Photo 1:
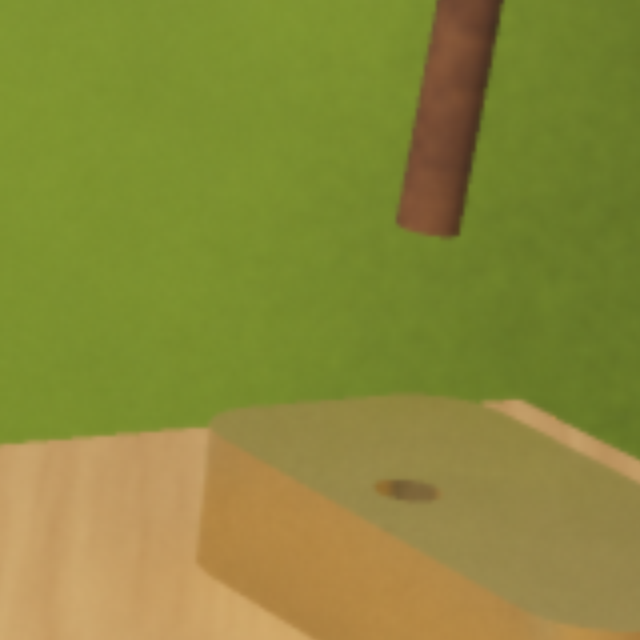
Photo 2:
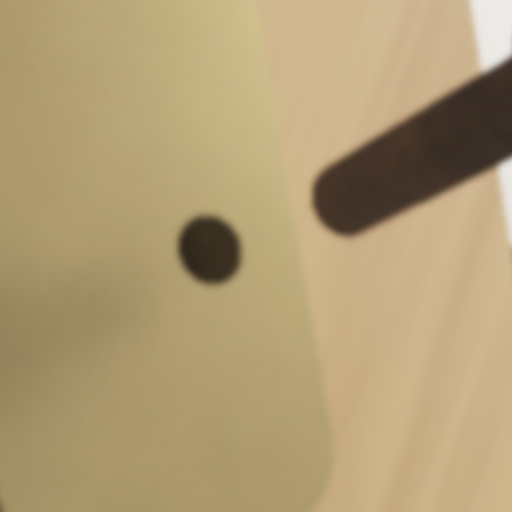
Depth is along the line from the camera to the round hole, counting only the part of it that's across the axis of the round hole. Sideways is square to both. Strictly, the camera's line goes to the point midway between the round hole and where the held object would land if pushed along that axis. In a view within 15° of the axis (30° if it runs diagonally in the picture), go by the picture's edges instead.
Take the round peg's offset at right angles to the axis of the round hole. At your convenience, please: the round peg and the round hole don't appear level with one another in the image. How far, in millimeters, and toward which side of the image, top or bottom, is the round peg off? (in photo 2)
Toward the bottom, 1.1 mm

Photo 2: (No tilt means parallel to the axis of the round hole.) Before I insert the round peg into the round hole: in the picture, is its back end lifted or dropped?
Lifted

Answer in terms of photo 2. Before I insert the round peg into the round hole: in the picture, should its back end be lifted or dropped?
Dropped

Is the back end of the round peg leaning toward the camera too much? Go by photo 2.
Yes

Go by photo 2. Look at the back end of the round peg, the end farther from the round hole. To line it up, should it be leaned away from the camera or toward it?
Away
